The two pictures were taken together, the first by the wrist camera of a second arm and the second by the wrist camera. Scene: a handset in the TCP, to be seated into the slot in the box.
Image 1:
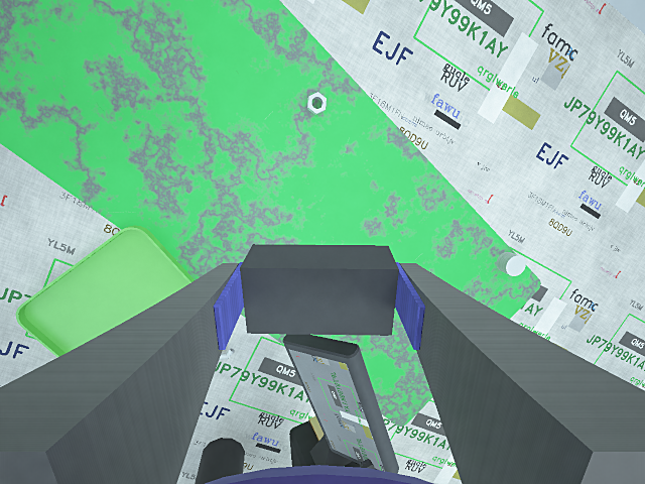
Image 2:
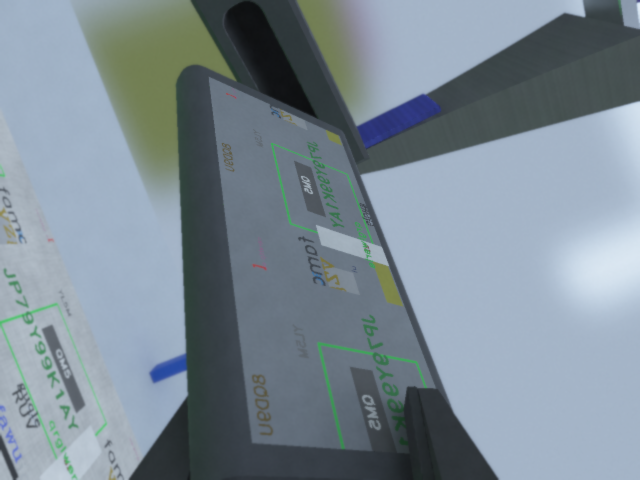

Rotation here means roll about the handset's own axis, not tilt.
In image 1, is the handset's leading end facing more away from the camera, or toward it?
Toward

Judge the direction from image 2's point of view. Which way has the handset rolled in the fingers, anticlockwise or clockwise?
Clockwise

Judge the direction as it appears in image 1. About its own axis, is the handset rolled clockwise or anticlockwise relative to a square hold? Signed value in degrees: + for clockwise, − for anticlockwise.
-33

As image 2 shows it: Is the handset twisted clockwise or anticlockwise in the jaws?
Clockwise

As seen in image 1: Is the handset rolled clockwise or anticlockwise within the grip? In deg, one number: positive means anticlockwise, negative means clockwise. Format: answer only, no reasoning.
33
